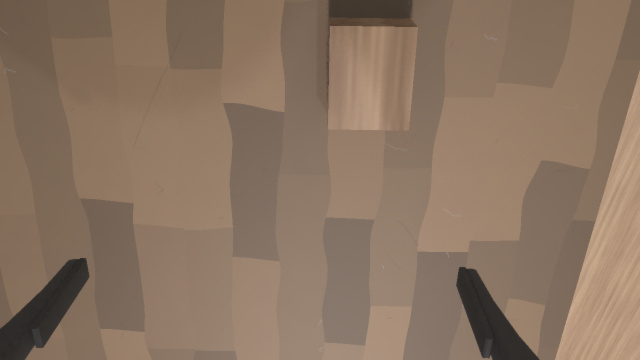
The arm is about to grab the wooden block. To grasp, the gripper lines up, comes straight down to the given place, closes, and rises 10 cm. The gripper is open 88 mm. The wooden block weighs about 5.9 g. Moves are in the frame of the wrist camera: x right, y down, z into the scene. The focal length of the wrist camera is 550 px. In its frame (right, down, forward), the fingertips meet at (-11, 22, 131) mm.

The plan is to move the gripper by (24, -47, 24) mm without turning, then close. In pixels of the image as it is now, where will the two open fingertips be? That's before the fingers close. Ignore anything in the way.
(211, 86) and (522, 93)

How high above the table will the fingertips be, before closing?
14 mm

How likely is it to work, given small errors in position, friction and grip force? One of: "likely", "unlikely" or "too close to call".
too close to call

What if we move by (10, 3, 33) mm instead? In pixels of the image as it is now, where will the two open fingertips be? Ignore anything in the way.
(167, 260) and (461, 267)

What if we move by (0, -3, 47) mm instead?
(149, 234) and (421, 240)
